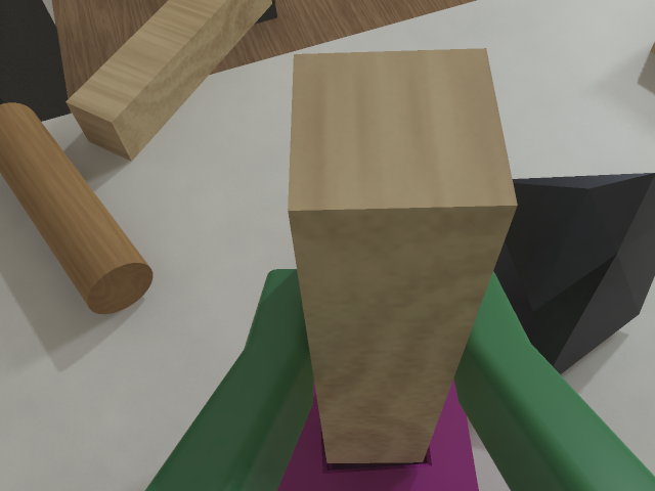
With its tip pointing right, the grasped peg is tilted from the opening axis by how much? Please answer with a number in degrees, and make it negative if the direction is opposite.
-1
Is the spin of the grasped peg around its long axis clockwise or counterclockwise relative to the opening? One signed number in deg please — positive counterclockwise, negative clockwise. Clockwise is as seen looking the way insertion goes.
-3
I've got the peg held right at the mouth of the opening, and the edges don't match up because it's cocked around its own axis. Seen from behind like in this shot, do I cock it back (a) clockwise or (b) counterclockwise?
b
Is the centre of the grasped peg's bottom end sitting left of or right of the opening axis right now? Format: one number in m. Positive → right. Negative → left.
0.000
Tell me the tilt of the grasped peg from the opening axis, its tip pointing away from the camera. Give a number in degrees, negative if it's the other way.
-1
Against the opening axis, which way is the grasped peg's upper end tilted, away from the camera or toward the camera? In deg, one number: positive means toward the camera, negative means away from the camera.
-1
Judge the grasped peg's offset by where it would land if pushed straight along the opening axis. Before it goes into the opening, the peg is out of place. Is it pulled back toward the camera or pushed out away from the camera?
Pulled back
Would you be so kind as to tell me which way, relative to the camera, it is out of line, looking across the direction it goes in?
Toward the camera
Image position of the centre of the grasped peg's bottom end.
(372, 415)
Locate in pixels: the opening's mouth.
(372, 415)
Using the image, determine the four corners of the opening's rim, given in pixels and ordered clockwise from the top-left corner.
(321, 372), (415, 366), (427, 462), (326, 469)
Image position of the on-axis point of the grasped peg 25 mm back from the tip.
(375, 383)
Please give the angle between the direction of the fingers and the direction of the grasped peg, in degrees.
65
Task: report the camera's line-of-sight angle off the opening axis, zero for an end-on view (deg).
16
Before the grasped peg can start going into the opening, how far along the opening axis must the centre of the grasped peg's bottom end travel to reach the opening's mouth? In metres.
0.002 m
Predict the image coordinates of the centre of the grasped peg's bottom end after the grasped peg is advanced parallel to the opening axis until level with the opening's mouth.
(372, 418)
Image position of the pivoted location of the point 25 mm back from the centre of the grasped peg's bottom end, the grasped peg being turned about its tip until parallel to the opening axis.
(372, 385)
